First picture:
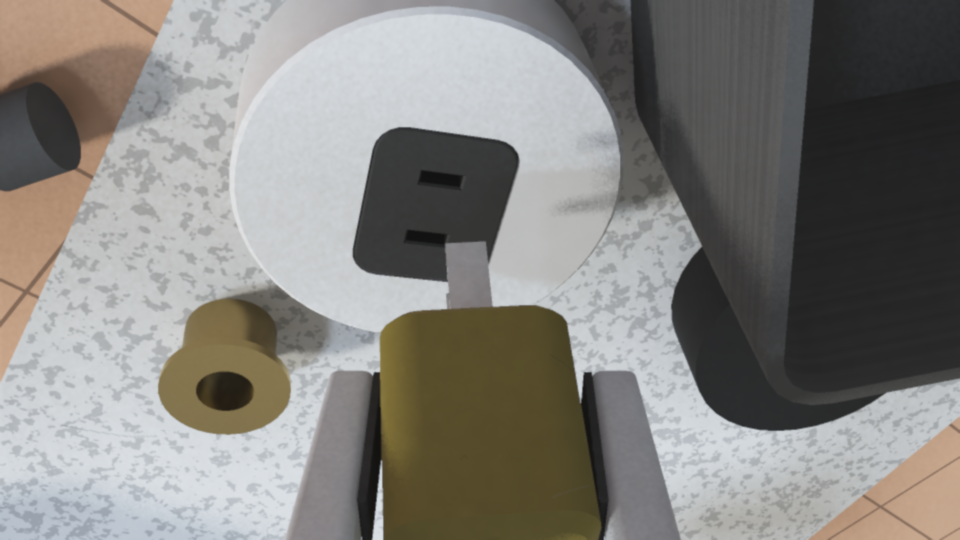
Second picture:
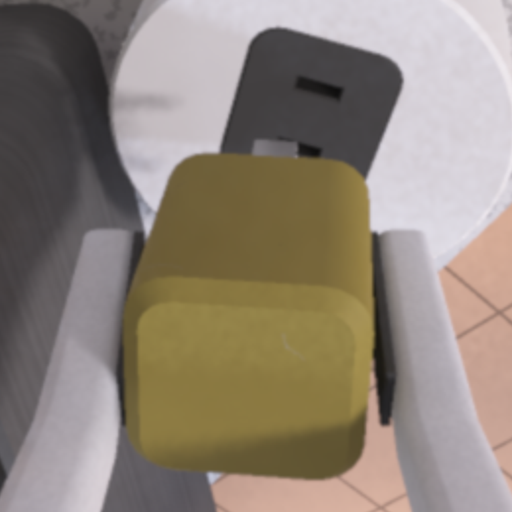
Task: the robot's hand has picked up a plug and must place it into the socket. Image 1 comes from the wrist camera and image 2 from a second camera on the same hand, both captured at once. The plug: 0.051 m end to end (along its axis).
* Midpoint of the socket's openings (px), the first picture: (434, 210)
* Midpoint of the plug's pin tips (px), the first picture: (465, 269)
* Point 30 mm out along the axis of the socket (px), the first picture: (451, 325)
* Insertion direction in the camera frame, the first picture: [-0.13, -0.63, 0.77]
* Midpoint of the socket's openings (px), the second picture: (307, 119)
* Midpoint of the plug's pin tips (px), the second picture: (274, 182)
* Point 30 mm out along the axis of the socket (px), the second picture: (289, 240)
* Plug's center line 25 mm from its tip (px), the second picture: (262, 268)
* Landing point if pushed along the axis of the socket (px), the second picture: (286, 118)
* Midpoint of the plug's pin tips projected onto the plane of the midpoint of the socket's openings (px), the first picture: (454, 208)
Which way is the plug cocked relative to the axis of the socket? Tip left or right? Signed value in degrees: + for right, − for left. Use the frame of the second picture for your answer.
-1
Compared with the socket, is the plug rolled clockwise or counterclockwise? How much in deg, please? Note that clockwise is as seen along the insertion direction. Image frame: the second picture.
14 degrees counterclockwise
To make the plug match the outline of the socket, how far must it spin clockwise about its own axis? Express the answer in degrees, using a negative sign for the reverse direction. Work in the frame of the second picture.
14
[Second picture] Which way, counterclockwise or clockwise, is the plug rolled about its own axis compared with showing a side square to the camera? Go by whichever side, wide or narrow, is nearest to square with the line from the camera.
Counterclockwise
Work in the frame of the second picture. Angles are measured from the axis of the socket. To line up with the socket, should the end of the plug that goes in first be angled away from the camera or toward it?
toward
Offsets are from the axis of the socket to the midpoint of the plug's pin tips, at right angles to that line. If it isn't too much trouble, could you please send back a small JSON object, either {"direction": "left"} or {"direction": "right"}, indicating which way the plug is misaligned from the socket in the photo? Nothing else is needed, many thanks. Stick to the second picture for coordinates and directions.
{"direction": "left"}
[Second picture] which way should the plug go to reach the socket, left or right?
right
